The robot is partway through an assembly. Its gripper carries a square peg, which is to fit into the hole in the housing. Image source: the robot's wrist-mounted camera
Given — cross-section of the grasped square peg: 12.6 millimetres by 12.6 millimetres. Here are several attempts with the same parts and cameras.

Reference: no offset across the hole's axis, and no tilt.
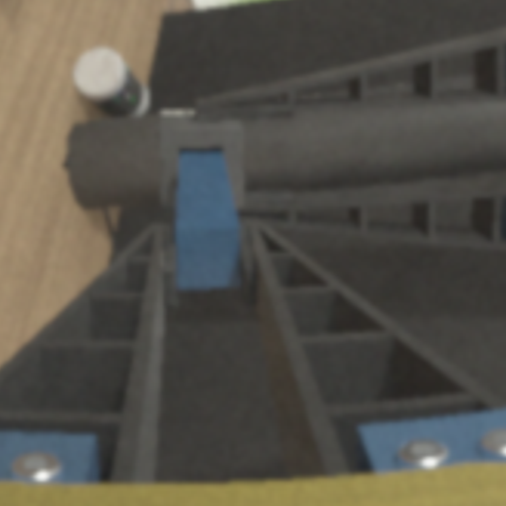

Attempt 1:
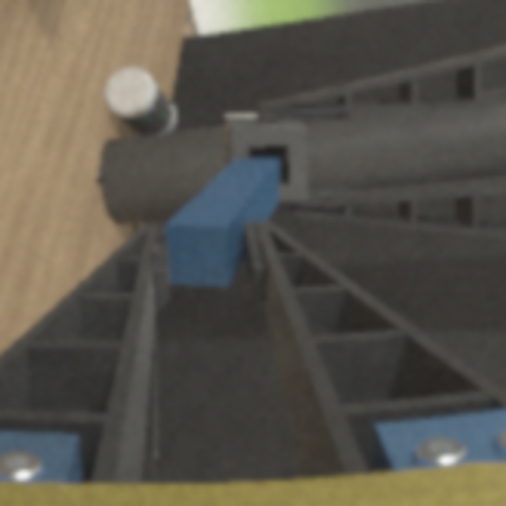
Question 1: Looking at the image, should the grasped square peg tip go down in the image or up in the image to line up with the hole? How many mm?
down, 0.9 mm
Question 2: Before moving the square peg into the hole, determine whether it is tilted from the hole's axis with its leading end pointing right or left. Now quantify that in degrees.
right, 13.4°
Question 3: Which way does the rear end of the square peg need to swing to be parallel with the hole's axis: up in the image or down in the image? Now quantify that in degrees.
up, 0.5°
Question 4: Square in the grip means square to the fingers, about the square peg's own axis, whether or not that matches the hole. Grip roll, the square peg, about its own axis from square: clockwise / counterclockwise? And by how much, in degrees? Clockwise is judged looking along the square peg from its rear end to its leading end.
0.0°
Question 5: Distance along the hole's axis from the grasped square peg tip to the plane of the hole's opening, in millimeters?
Hard to tell from nearly end-on: probably 15 to 44 mm. A look from the side would help.

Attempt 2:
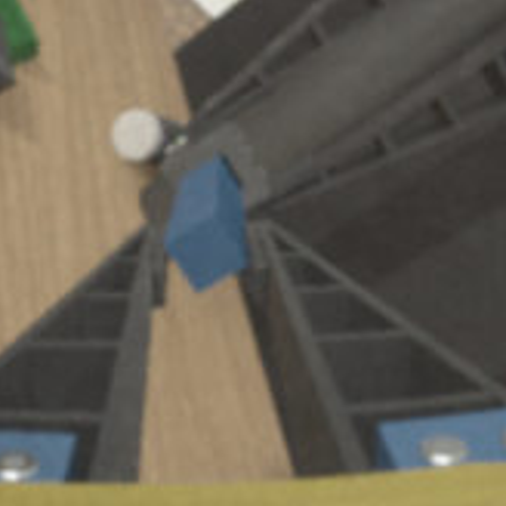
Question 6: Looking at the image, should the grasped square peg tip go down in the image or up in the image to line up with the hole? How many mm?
down, 1.8 mm
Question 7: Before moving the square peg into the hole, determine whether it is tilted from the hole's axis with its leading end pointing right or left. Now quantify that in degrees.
right, 1.3°
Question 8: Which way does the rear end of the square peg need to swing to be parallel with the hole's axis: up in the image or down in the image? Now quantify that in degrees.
down, 1.5°
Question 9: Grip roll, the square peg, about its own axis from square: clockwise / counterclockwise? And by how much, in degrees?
counterclockwise, 30.8°
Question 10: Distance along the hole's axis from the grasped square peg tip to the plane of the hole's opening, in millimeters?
Hard to tell from nearly end-on: probably 0 to 26 mm. A look from the side would help.

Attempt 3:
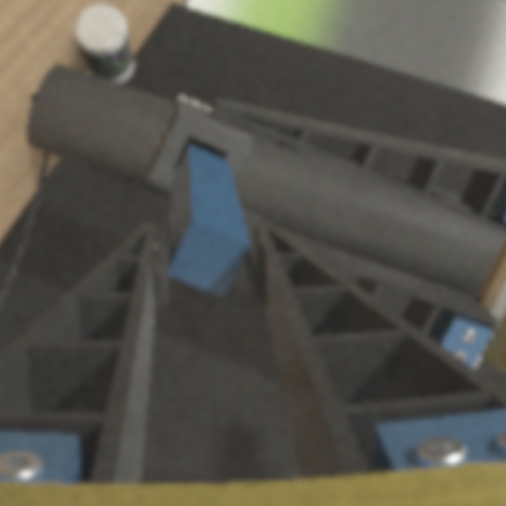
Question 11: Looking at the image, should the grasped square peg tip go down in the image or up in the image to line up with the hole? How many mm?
0.0 mm
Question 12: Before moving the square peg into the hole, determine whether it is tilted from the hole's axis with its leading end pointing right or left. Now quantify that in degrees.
left, 0.2°
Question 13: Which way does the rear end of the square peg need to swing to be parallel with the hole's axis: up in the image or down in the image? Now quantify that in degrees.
up, 0.3°
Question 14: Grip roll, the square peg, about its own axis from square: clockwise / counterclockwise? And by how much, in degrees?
clockwise, 25.4°
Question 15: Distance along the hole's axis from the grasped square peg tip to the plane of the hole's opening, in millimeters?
Hard to tell from nearly end-on: probably 1 to 28 mm. A look from the side would help.

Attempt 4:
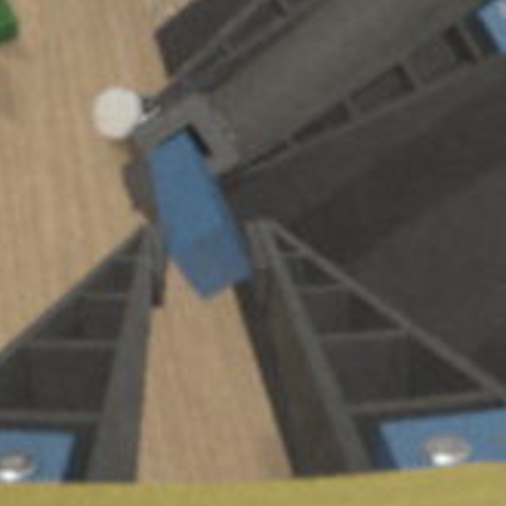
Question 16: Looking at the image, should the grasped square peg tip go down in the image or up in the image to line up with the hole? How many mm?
down, 1.2 mm
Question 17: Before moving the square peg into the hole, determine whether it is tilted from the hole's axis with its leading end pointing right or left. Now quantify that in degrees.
left, 5.7°
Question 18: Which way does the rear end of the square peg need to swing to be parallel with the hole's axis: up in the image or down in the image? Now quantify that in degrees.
up, 3.9°
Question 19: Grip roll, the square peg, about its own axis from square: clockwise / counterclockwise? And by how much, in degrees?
counterclockwise, 31.5°
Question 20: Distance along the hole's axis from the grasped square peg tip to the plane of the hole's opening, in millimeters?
Hard to tell from nearly end-on: probably 8 to 36 mm. A look from the side would help.
